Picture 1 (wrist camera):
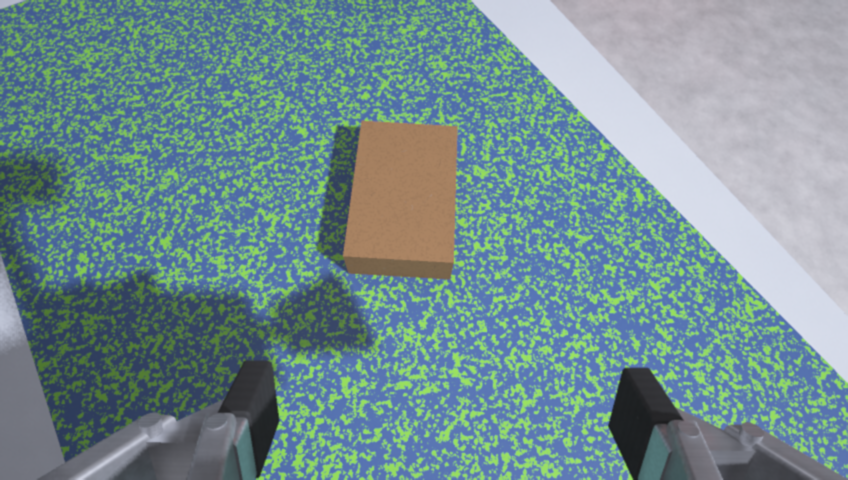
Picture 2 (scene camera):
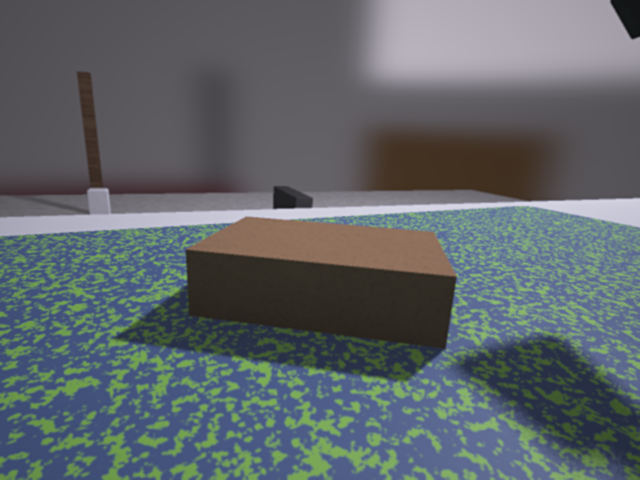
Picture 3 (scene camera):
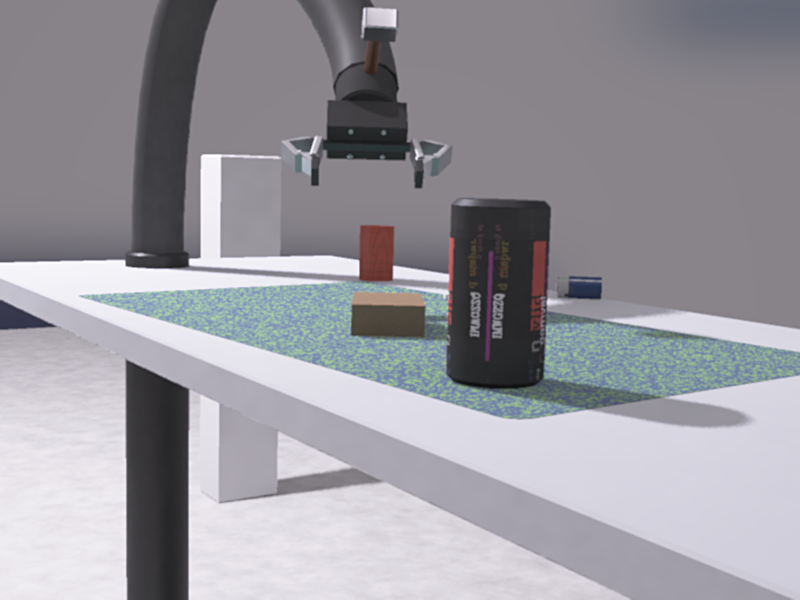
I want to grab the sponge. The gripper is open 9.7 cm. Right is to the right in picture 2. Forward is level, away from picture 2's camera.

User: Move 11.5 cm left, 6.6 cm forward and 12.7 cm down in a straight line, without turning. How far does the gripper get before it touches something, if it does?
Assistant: About 14.0 cm
